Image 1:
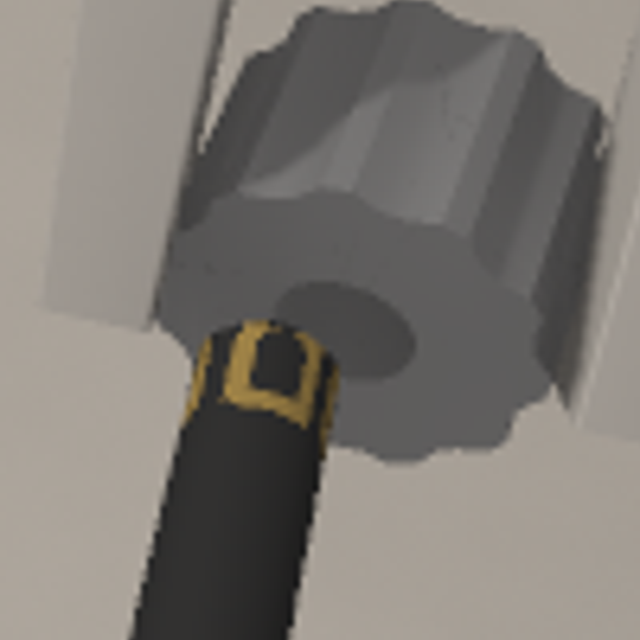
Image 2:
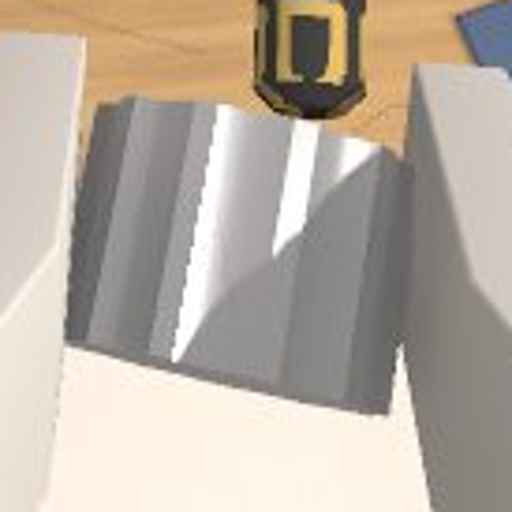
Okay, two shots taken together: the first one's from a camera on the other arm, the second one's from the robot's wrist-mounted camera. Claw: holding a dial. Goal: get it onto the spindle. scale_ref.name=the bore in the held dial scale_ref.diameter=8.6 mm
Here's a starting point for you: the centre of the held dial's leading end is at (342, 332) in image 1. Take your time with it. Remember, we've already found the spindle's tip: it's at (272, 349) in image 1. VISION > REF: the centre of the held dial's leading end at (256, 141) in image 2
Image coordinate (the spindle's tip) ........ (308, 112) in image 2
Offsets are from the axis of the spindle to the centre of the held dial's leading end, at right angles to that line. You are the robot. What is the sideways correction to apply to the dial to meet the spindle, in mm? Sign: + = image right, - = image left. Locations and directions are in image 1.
-4 mm

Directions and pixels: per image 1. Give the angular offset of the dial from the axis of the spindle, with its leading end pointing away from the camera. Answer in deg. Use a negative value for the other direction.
-1
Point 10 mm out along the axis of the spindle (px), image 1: (299, 226)
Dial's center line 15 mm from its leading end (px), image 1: (409, 162)
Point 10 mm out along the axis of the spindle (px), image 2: (305, 251)
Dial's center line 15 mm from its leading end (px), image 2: (220, 351)
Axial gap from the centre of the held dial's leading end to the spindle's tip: 0.2 cm
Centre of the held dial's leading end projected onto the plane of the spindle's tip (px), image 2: (257, 108)
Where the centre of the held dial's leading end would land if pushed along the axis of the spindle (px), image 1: (336, 364)

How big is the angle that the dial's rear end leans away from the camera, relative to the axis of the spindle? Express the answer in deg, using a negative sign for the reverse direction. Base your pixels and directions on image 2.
0
